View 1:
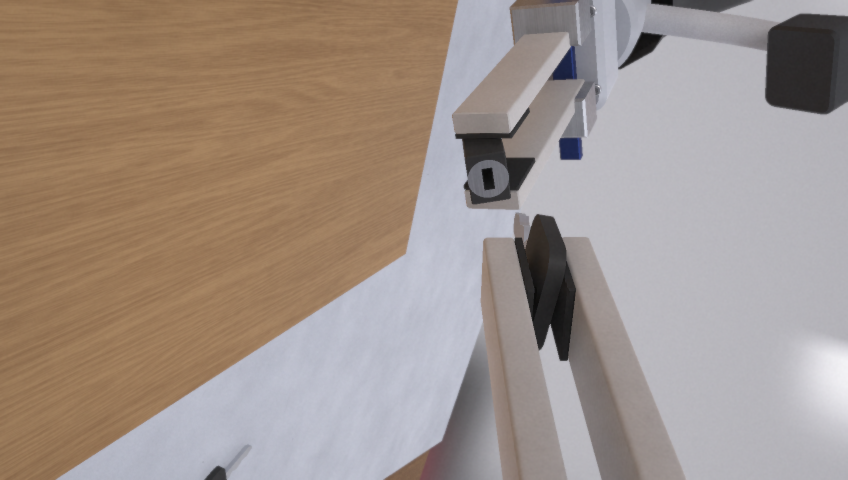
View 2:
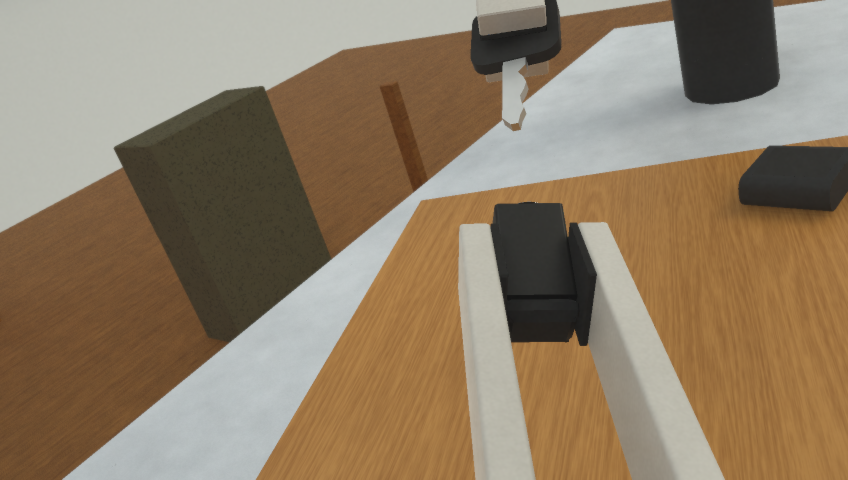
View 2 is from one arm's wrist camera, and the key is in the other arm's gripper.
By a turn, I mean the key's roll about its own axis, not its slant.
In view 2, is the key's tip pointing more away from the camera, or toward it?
Toward
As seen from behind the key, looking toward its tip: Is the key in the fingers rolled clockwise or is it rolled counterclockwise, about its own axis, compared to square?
Clockwise
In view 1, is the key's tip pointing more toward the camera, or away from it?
Away
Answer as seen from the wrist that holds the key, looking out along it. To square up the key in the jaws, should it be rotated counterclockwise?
Yes
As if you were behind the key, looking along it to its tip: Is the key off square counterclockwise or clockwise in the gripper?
Clockwise
